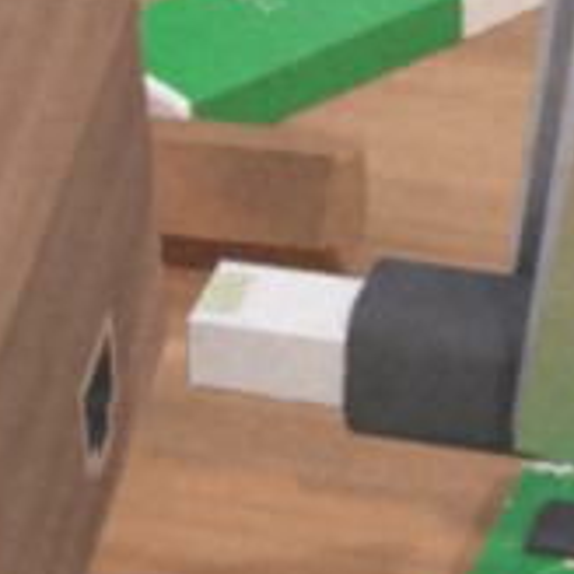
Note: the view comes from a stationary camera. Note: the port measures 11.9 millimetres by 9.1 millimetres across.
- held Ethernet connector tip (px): (203, 321)
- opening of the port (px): (98, 394)
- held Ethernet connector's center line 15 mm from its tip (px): (362, 344)
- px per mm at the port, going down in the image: 11.1
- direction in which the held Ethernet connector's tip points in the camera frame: [-0.96, -0.16, 0.22]
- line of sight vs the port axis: 78°
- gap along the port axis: 8 mm
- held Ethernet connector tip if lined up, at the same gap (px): (186, 398)
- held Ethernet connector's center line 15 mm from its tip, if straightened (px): (365, 327)
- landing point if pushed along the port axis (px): (116, 318)

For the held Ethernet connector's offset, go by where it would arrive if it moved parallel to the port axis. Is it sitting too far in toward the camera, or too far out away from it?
Too far out away from it

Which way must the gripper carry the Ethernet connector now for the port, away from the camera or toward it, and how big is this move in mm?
Toward the camera, 7 mm.

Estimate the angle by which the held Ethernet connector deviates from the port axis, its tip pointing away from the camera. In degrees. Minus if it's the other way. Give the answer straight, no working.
3

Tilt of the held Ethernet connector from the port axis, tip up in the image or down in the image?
up
